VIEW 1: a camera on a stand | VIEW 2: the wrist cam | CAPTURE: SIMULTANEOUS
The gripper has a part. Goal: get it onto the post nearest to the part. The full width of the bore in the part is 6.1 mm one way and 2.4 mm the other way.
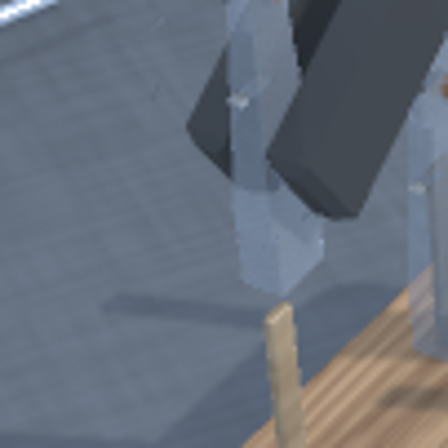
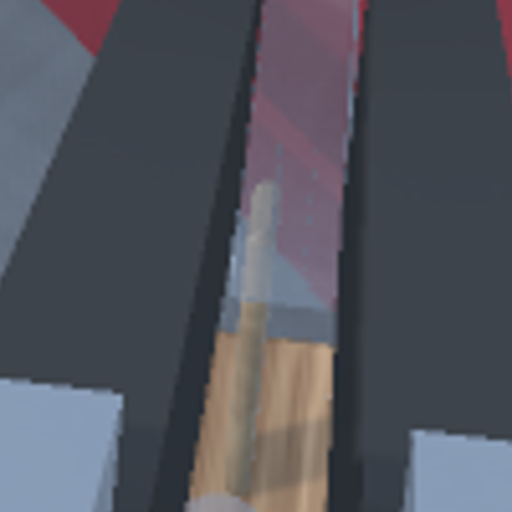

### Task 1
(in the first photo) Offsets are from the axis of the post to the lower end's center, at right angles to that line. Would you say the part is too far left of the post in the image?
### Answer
No

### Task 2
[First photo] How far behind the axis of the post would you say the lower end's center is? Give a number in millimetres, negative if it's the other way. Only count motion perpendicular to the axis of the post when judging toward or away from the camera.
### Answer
+5

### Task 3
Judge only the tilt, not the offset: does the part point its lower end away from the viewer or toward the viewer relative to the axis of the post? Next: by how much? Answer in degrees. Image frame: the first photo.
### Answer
1° away

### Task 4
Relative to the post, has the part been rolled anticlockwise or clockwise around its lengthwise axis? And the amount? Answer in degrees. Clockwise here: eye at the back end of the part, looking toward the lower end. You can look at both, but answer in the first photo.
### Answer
0°

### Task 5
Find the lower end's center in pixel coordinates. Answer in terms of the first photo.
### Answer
(283, 270)

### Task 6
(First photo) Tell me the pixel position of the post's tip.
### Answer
(277, 310)

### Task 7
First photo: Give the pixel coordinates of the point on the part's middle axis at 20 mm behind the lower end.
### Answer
(272, 158)

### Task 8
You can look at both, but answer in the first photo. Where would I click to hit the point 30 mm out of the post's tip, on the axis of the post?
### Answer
(258, 138)

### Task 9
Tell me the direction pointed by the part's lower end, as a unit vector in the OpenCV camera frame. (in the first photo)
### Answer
[0.00, 0.77, 0.64]

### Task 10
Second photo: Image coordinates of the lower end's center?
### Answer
(289, 243)

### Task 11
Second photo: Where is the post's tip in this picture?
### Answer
(264, 208)

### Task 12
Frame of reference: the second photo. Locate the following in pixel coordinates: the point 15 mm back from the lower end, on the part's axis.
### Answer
(302, 101)

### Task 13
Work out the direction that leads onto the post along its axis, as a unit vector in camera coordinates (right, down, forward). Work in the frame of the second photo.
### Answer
[-0.04, 0.70, 0.72]

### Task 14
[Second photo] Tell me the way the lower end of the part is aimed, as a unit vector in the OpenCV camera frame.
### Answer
[-0.03, 0.71, 0.71]

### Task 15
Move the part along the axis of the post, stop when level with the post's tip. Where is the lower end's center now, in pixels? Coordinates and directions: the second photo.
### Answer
(286, 269)

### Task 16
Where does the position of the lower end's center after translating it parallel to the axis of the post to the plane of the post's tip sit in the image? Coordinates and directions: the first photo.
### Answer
(285, 287)

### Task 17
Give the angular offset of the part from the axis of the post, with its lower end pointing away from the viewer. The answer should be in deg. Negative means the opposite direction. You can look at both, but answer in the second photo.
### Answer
-1
